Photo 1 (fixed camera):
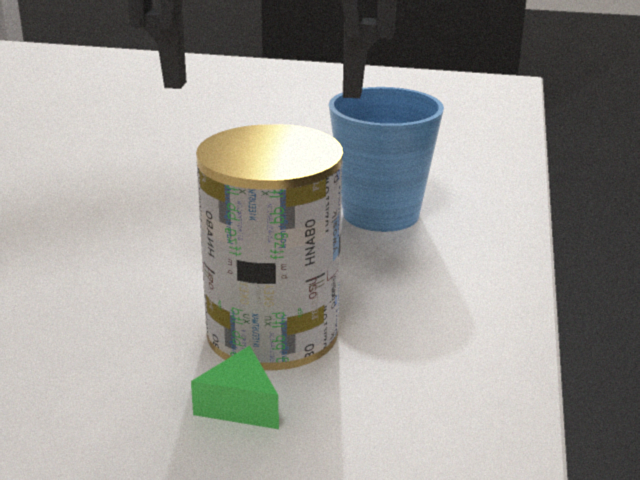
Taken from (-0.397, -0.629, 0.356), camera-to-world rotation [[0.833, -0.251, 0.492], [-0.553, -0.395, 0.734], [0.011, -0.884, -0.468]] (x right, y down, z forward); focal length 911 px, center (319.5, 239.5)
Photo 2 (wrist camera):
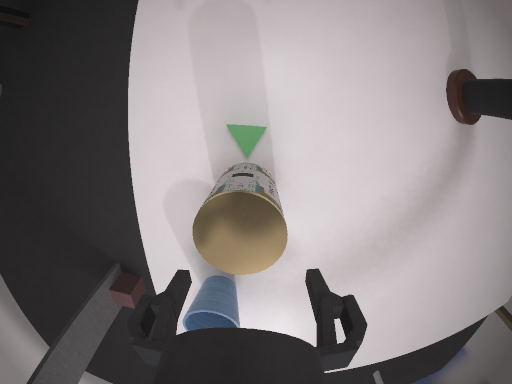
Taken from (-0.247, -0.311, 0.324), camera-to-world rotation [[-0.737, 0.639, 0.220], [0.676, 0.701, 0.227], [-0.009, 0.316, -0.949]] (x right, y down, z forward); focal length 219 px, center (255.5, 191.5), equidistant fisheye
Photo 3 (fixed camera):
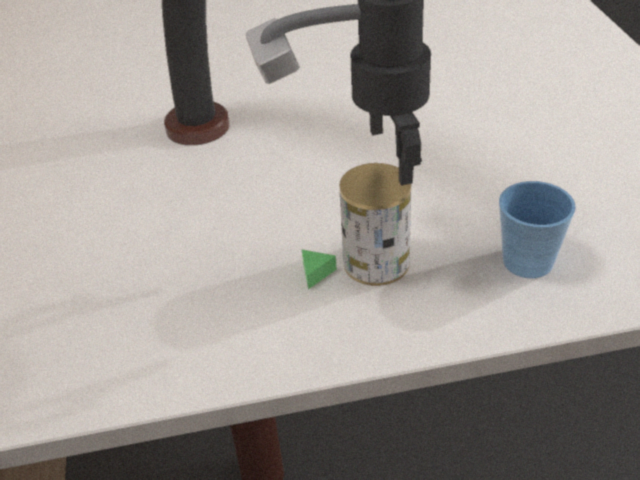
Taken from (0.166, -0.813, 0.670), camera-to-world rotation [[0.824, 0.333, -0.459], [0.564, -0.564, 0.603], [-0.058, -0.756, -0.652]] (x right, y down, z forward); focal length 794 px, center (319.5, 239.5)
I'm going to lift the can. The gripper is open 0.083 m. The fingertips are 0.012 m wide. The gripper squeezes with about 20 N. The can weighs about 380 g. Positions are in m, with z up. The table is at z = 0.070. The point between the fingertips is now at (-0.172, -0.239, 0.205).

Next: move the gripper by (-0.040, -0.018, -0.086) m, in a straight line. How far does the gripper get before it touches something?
About 0.030 m
